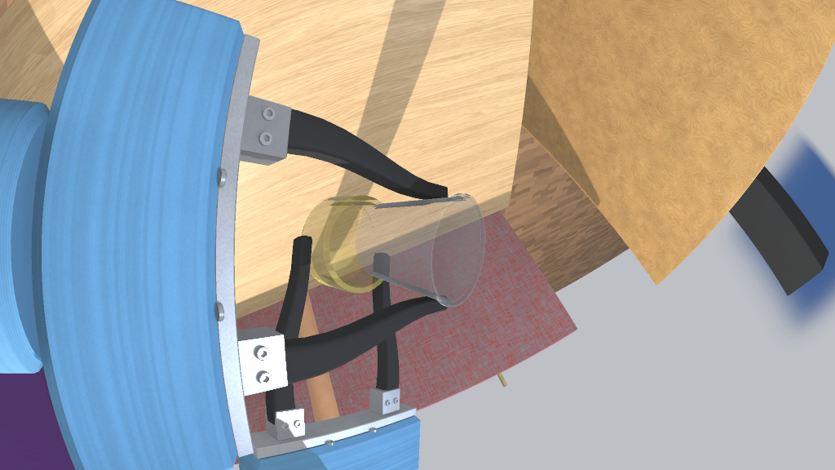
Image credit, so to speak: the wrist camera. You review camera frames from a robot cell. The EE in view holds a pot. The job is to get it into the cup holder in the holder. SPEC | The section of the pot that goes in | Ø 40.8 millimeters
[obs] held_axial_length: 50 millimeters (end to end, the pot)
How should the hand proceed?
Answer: Tilt the pot's back end 4 deg to the near side, pivoting on its leading end. Shift the pot 3.8 mm toward the bottom of the picture. Then push it straight in.
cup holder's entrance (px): (364, 244)
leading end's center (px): (382, 240)
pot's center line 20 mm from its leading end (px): (410, 244)
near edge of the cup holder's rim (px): (329, 241)
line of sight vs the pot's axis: 49 deg
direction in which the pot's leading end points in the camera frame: [-0.81, -0.09, 0.58]
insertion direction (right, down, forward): [-0.77, -0.06, 0.63]
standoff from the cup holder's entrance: 11.1 mm
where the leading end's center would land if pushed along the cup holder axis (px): (368, 238)
